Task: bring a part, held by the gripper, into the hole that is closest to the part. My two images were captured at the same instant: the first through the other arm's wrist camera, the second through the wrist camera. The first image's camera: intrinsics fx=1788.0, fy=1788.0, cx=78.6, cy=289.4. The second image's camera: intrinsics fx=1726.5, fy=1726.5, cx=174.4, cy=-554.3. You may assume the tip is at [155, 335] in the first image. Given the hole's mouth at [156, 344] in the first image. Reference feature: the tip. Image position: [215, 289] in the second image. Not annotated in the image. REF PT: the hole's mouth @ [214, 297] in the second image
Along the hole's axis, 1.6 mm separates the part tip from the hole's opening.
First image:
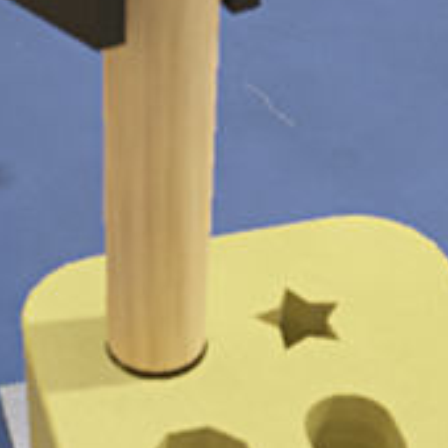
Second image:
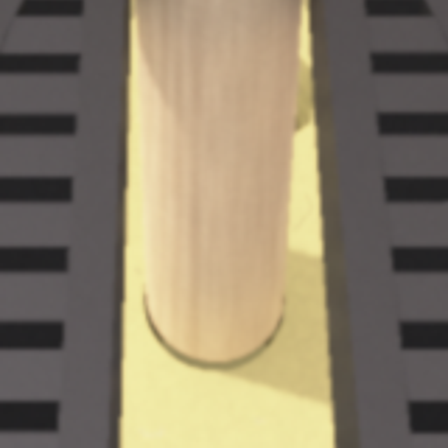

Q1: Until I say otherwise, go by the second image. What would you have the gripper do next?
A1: It's lined up and straight, so guide it straight in.
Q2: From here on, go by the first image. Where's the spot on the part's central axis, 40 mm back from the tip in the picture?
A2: [159, 79]
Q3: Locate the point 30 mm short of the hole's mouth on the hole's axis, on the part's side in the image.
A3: [159, 160]
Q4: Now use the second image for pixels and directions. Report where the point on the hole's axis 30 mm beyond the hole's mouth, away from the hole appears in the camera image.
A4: [216, 118]
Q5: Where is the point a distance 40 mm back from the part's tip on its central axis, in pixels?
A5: [218, 38]
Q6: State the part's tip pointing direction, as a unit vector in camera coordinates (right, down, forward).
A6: [0.01, 0.78, 0.62]
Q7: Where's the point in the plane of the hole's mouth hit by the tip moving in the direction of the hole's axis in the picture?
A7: [215, 297]
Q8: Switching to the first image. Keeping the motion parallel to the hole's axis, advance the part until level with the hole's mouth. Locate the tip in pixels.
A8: [155, 344]
